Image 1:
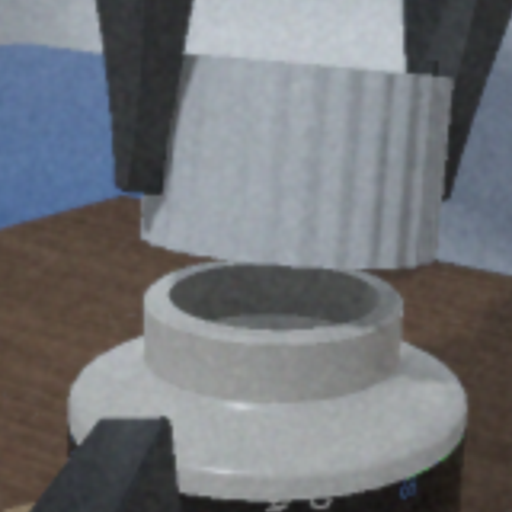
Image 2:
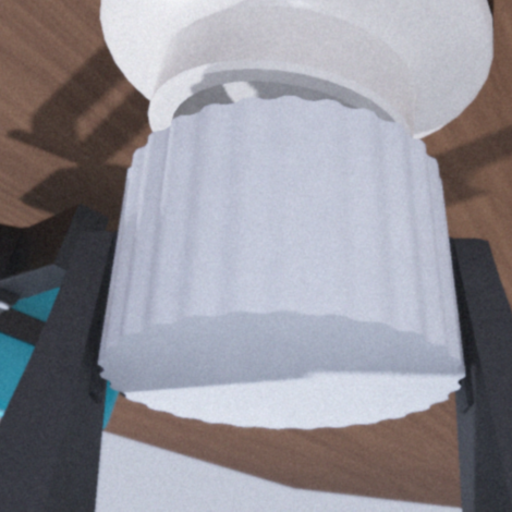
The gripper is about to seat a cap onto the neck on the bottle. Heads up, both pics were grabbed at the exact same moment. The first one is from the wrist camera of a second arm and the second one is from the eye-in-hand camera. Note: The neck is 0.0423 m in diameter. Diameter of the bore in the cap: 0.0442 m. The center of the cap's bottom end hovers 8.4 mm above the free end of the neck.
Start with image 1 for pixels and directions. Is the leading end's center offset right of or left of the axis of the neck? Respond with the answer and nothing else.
right

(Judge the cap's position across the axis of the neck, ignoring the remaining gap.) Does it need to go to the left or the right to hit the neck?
left

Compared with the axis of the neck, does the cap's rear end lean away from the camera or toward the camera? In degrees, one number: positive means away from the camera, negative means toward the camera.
8.9

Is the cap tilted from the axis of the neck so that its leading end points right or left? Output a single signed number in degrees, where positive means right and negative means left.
-2.7

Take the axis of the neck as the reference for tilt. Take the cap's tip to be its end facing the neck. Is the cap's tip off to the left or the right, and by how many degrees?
The left, 2.7°

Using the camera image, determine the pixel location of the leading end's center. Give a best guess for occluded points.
[290, 244]

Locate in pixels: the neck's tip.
[275, 294]

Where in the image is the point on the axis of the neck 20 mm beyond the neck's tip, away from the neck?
[279, 175]

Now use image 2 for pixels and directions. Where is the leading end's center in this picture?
[283, 195]

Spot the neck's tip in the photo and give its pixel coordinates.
[278, 144]

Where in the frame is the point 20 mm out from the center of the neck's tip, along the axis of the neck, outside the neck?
[259, 261]

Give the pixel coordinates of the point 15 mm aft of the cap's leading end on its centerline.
[281, 283]

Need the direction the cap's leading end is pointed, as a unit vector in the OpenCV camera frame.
[0.03, -0.84, 0.54]

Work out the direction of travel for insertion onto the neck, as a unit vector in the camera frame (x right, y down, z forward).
[0.14, -0.89, 0.44]

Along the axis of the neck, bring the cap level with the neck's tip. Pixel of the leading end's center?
[289, 148]

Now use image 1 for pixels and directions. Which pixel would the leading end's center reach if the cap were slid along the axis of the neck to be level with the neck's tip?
[288, 294]

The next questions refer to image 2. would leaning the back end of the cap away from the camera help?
yes

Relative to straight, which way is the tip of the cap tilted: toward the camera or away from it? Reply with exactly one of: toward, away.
away
